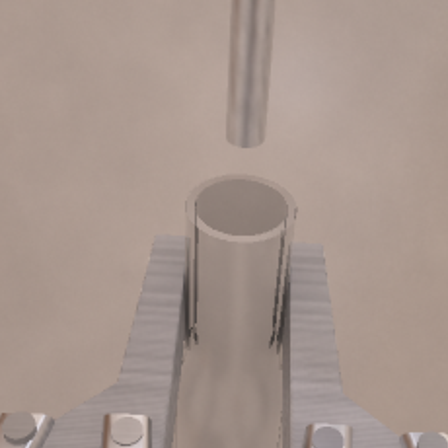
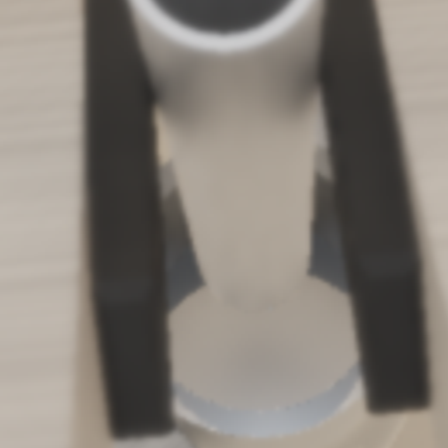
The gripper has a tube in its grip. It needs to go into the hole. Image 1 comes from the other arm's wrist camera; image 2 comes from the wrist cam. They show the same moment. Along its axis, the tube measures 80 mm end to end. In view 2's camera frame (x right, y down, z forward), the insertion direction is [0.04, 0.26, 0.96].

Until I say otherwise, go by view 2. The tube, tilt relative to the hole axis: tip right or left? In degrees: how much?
0°
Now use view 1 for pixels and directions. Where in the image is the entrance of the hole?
[241, 206]
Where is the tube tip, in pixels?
[245, 136]
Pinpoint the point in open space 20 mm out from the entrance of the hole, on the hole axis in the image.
[247, 100]
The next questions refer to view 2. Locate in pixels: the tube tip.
[253, 255]
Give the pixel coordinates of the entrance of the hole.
[256, 282]
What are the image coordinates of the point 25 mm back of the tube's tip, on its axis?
[247, 195]
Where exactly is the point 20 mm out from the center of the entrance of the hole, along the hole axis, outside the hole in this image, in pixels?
[252, 242]
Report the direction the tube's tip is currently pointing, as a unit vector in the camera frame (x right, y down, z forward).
[0.04, 0.26, 0.96]
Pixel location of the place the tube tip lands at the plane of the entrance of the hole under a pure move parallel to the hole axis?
[256, 282]
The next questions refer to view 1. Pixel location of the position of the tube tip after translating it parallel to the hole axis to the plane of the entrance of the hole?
[241, 206]
